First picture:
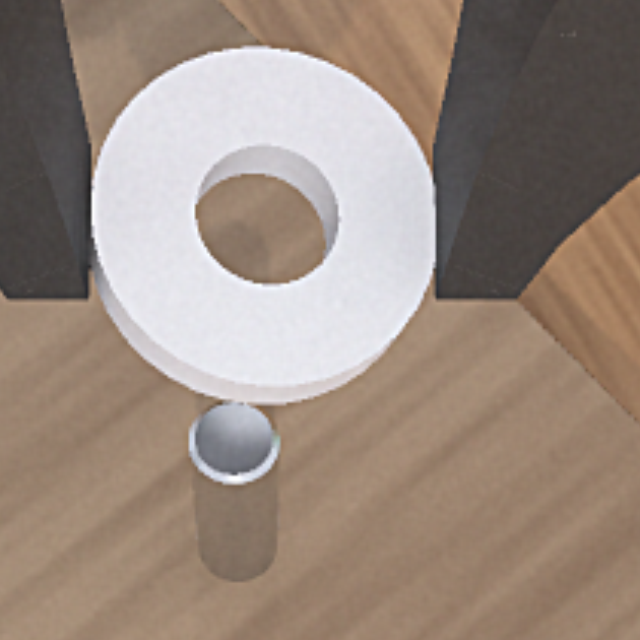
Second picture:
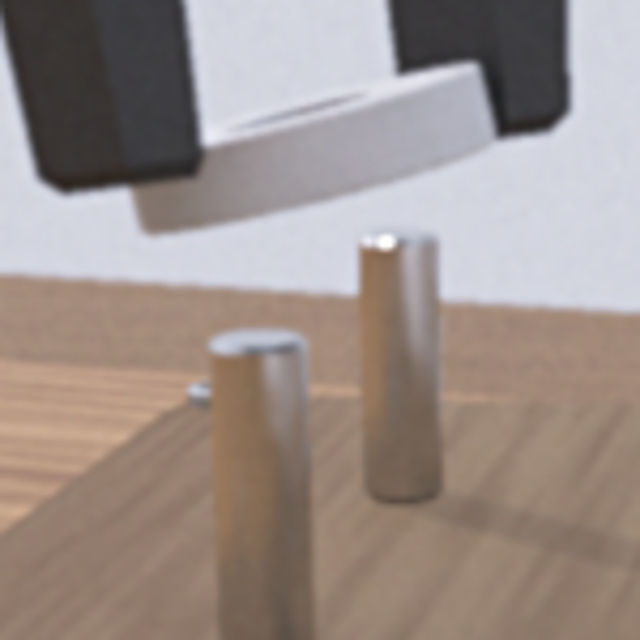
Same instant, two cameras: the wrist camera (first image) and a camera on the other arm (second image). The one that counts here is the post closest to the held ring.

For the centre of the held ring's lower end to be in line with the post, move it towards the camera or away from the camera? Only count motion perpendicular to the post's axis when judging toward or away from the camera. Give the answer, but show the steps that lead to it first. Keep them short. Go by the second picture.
The second picture: lower end at [317, 187], post at [257, 338]
The first picture: lower end at [256, 240], post at [234, 438]
Let g be the gap along the axis, d the offset away from the second picture's camera, and s the offset to the right in the second picture
s ≈ 5.3 mm
In the second picture it looks 11.7 mm out along the axis: 0.98 g + 0.19 d = 11.7
In the first picture it looks 16.7 mm out along the axis: 0.41 g - 0.73 d + 0.55 s = 16.7
Solving: g = 14.1 mm, d = -11.0 mm
Answer: away

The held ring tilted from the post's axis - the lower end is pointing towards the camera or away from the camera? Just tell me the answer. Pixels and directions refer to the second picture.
towards

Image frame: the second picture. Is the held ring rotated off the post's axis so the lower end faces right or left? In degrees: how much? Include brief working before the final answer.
Lower end at [317, 187]
10 mm back along its center line: [285, 64]
If it were straight, that would be at [314, 60]
The difference has a component of 28.5 px left
At about 12.8 px/mm, that's 28.5 / 12.8 = 2.2 mm
Its rear end leans asin(2.2 / 10) = 13° that way, so its lower end points right
Answer: right, 13°
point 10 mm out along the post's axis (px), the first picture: [232, 390]
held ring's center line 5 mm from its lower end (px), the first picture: [265, 219]
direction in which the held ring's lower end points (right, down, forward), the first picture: [-0.15, 0.14, 0.98]
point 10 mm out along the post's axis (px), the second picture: [253, 219]
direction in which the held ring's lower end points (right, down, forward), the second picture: [0.26, 0.96, 0.12]
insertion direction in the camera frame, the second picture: [0.04, 0.98, 0.20]
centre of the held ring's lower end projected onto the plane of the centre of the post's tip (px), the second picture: [322, 362]
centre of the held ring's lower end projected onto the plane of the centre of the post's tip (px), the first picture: [257, 318]

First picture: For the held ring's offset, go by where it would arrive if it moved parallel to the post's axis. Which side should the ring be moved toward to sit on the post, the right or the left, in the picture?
left

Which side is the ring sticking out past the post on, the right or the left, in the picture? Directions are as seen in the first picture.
right
